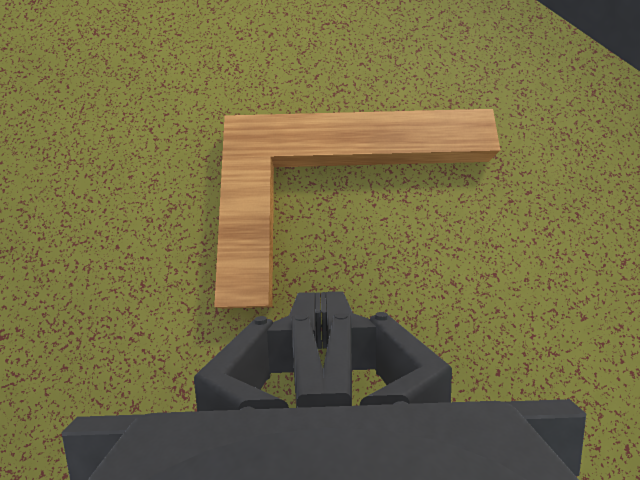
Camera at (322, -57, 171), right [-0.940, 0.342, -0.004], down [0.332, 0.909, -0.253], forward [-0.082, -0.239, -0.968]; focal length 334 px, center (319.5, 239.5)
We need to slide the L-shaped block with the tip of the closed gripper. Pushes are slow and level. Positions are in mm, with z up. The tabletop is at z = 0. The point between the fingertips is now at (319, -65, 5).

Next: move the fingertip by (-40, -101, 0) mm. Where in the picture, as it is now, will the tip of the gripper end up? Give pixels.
(325, 114)

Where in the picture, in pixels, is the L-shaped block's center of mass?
(322, 169)

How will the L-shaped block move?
It slides along with almost no turn.
